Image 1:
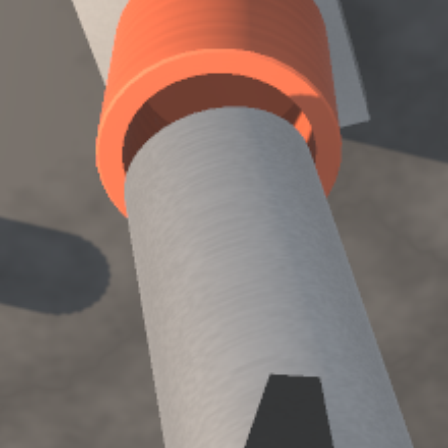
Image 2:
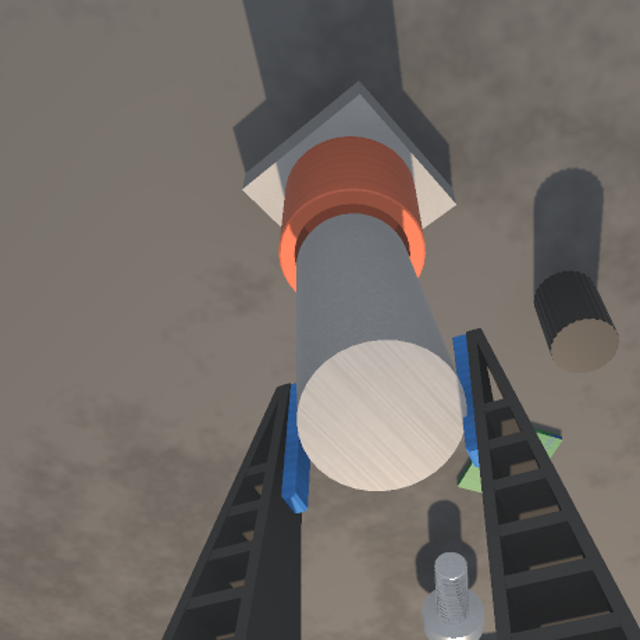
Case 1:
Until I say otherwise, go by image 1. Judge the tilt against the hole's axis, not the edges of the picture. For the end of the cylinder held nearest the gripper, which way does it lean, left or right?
right

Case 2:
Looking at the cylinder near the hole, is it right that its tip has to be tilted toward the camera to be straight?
No

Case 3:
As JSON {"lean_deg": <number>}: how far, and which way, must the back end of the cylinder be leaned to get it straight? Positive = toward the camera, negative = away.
{"lean_deg": 8}
